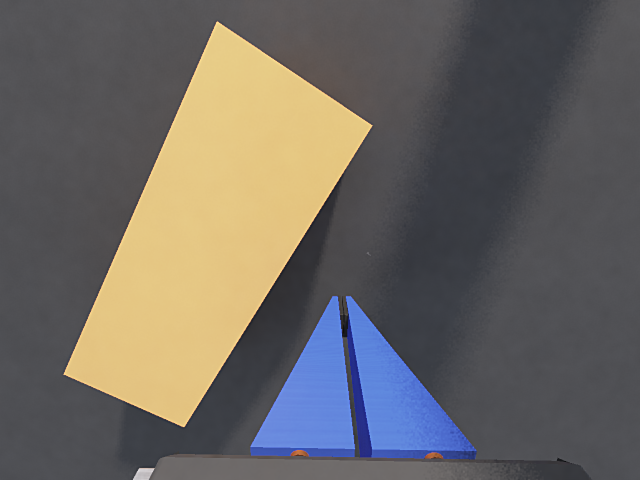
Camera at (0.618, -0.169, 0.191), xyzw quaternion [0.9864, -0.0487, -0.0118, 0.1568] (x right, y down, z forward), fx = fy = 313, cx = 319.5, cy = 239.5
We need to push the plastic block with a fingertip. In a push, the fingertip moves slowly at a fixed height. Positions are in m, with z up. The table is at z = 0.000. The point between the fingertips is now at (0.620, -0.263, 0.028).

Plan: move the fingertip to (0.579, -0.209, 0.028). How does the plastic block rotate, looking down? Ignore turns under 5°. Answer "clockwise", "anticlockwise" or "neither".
anticlockwise
